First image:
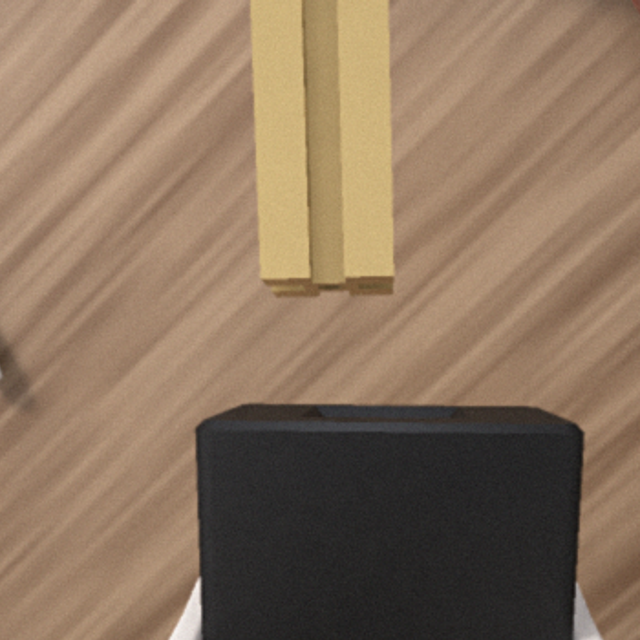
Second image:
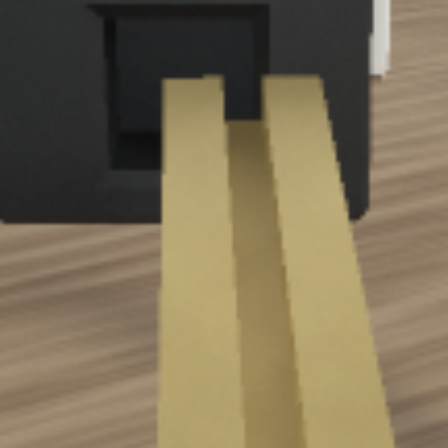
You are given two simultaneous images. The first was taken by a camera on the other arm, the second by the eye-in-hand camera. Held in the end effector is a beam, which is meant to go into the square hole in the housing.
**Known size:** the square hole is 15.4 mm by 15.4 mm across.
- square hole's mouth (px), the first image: (386, 411)
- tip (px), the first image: (331, 287)
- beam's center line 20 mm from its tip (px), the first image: (326, 113)
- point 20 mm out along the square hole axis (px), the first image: (388, 238)
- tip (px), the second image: (243, 153)
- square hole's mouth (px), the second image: (178, 98)
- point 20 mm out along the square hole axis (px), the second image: (171, 142)
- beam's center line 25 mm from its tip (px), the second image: (250, 243)
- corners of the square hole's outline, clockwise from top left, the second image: (101, 22), (251, 21), (253, 172), (108, 173)
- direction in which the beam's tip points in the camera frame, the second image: [-0.05, -0.55, 0.84]
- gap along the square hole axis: 14.6 mm
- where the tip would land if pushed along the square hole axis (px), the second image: (244, 121)
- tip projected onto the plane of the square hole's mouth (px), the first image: (331, 409)

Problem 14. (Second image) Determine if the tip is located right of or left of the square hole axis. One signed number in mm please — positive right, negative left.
6.8

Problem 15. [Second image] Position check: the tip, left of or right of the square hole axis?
right

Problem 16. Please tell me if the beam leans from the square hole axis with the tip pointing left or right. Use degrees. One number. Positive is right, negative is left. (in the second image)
-2

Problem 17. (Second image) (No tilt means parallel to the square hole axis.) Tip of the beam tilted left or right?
Left

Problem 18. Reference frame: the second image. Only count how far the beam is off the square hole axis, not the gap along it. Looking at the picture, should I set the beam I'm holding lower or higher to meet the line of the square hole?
higher

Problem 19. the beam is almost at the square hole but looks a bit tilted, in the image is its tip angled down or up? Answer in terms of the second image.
its tip is angled up.

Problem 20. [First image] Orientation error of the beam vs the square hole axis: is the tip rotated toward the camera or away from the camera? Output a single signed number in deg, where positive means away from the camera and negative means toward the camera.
-5

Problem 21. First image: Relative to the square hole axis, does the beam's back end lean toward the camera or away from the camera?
away
